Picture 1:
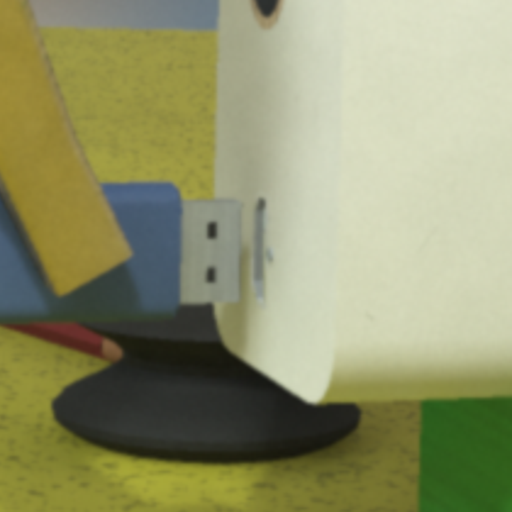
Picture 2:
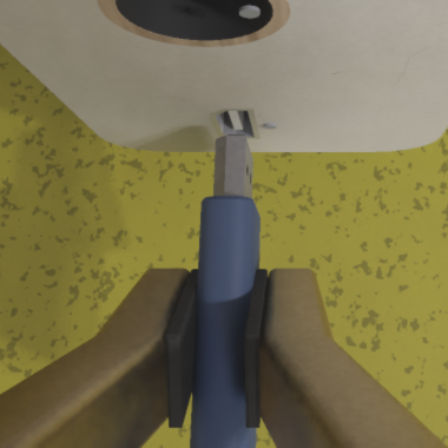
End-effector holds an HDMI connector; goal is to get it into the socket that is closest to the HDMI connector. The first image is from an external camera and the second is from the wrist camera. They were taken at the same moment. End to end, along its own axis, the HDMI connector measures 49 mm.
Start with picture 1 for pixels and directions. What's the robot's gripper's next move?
It's lined up and straight, so push it straight in.

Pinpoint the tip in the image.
(236, 249)

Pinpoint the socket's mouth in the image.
(259, 248)

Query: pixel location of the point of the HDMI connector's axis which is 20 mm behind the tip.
(97, 252)

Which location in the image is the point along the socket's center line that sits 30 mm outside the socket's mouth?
(50, 252)

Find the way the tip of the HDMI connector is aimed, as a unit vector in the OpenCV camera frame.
[0.96, 0.01, 0.28]

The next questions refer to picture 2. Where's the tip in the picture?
(234, 146)

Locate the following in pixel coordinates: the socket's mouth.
(235, 124)

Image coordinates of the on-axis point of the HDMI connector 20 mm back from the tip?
(230, 284)

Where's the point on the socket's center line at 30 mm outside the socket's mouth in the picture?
(228, 334)

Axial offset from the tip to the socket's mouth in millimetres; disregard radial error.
3.4 mm

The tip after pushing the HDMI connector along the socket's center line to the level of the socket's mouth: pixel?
(235, 124)

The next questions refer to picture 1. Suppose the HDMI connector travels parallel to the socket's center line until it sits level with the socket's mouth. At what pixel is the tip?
(259, 248)

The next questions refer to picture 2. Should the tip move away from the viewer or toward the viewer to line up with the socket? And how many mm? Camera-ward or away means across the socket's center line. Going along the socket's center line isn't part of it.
0.1 mm toward

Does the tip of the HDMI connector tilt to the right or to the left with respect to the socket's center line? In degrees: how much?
0°
